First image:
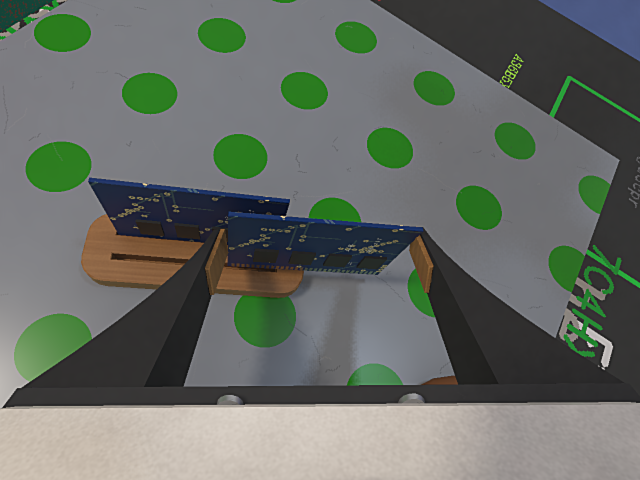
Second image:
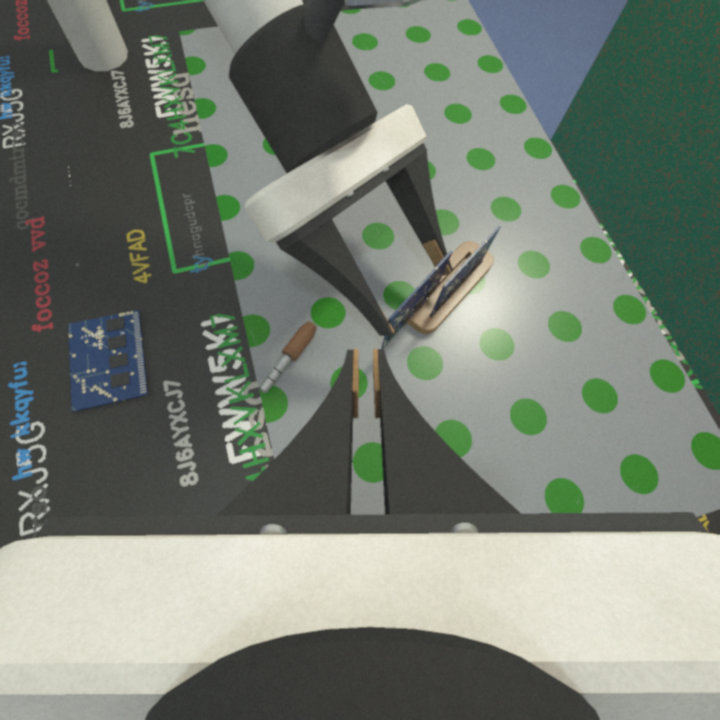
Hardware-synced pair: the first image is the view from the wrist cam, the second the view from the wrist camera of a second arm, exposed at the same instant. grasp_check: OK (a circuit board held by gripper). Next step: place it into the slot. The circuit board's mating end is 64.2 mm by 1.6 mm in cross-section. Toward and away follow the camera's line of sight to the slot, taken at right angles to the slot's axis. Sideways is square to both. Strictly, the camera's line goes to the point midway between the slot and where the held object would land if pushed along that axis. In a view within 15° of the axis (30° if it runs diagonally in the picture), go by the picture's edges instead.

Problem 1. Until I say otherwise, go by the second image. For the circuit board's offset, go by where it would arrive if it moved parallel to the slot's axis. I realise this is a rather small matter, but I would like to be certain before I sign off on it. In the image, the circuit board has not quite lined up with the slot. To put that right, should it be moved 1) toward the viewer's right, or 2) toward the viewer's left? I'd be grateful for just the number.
1

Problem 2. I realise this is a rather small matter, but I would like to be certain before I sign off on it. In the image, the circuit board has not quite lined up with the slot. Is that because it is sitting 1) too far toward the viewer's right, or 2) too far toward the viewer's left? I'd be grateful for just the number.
2

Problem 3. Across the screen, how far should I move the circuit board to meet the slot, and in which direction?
13.5 mm to the right

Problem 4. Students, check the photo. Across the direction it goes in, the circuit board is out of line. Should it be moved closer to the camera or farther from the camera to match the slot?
Farther
